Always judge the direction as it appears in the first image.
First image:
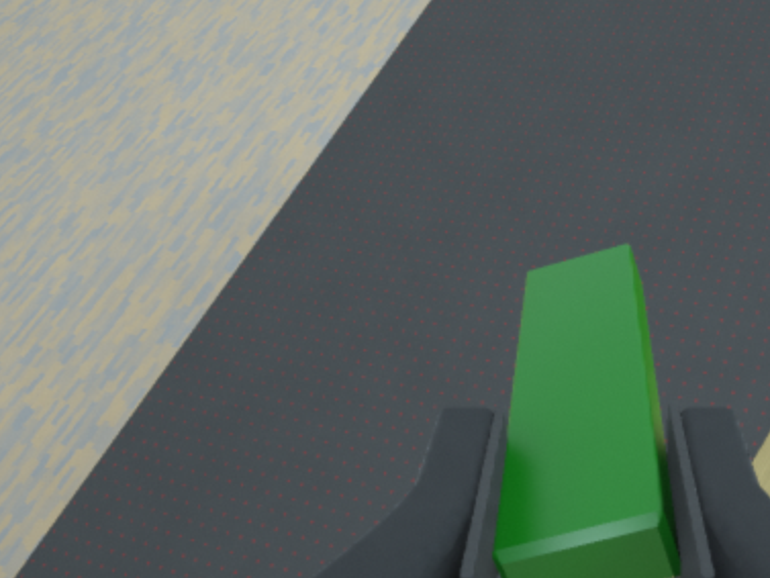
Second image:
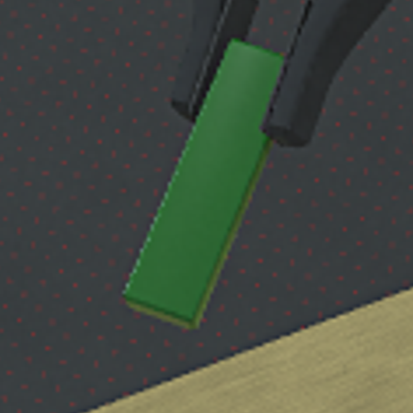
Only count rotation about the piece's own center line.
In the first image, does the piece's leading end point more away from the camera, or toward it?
Away
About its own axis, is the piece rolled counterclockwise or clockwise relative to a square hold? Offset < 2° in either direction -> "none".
Counterclockwise
